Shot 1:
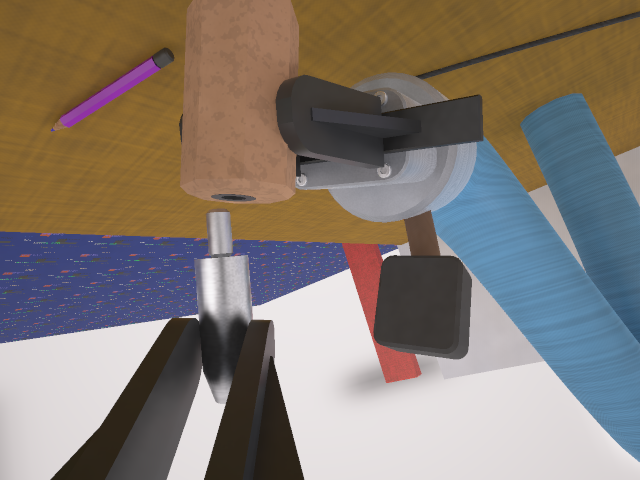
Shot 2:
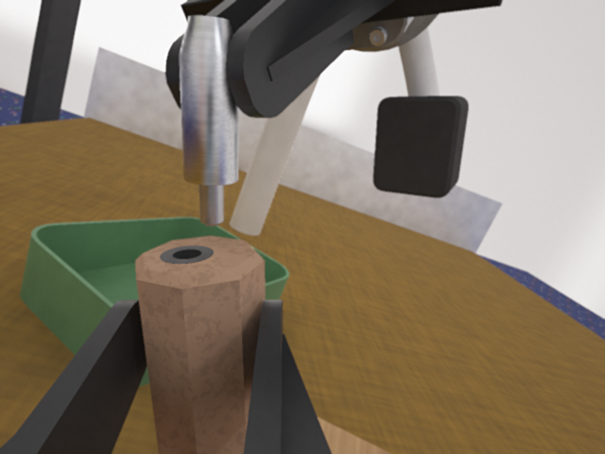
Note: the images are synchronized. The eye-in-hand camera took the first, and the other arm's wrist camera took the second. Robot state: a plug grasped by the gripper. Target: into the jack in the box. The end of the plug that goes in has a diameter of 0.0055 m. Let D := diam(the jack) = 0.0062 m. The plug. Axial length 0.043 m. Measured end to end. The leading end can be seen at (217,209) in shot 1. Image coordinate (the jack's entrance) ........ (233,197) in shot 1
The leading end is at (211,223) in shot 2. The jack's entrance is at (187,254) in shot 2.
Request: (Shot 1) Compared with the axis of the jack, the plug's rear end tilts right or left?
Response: right
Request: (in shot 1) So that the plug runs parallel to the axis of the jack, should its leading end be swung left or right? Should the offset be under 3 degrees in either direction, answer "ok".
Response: right
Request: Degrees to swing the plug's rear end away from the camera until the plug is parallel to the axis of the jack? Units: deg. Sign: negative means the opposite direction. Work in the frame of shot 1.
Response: -1
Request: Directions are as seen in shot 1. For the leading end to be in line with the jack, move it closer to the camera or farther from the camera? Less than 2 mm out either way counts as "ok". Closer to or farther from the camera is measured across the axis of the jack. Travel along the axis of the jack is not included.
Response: farther
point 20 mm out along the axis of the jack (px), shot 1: (231,276)
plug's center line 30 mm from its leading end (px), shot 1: (228,340)
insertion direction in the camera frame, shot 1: [0.02, -1.00, 0.05]
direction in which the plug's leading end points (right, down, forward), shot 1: [-0.08, -1.00, 0.02]
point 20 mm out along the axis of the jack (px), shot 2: (179,161)
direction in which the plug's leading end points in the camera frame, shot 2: [-0.07, 0.93, 0.37]
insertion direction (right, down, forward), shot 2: [0.00, 0.96, 0.29]
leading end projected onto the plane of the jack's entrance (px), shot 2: (212,240)
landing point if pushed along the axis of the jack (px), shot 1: (218,190)
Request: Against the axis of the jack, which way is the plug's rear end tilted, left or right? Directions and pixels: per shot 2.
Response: right
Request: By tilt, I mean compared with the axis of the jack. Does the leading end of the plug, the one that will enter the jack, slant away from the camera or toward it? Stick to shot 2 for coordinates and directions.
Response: away
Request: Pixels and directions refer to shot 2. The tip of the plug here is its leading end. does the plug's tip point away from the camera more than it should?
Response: yes
